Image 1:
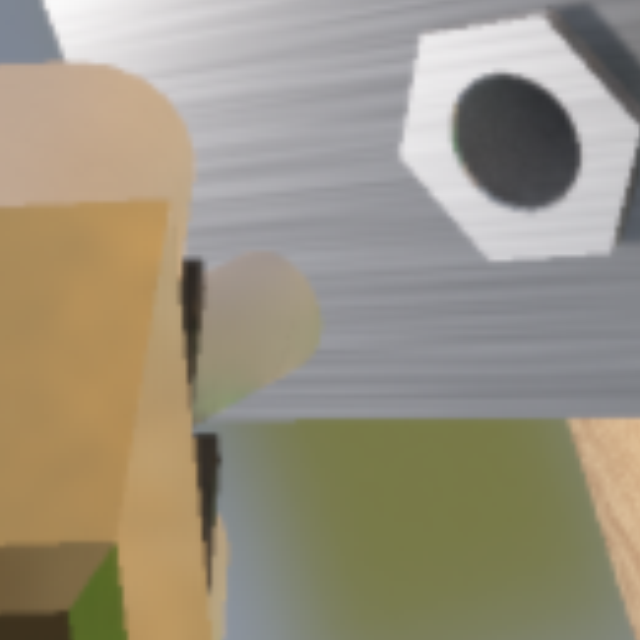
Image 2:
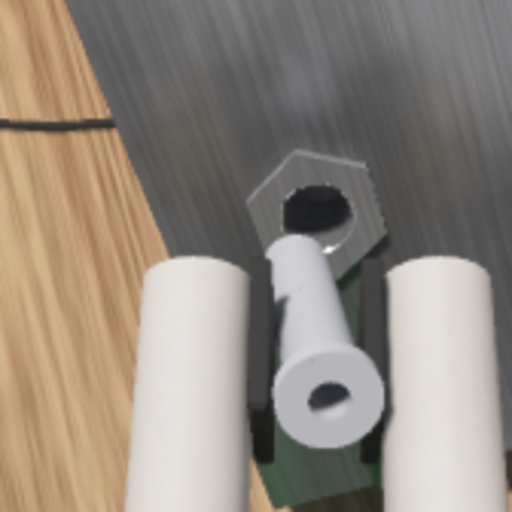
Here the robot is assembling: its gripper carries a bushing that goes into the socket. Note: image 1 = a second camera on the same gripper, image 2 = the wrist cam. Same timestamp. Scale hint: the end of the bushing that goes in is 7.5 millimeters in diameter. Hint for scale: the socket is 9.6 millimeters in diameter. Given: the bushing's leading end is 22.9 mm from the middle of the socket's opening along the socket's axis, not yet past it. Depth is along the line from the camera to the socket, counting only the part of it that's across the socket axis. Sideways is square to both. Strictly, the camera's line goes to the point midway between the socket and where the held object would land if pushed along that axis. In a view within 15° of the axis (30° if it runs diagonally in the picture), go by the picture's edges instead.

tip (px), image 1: [271, 310]
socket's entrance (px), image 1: [514, 143]
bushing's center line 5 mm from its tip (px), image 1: [217, 338]
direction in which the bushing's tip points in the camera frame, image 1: [0.60, -0.25, 0.76]
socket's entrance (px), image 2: [317, 218]
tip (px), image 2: [295, 265]
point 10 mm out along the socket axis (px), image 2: [317, 249]
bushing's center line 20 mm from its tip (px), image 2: [315, 342]
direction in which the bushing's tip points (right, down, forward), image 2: [-0.11, -0.43, 0.90]
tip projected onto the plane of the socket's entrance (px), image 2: [298, 192]
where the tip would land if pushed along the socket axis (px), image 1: [466, 166]

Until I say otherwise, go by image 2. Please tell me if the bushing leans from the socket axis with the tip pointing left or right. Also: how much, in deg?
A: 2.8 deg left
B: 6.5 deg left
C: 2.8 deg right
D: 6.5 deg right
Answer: B

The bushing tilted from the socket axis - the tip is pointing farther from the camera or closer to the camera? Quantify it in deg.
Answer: 2.3 deg farther

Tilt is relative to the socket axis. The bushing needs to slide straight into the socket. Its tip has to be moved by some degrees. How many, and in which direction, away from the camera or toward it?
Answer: 2.3 degrees, toward the camera.

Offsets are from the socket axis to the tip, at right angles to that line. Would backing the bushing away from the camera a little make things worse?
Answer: No
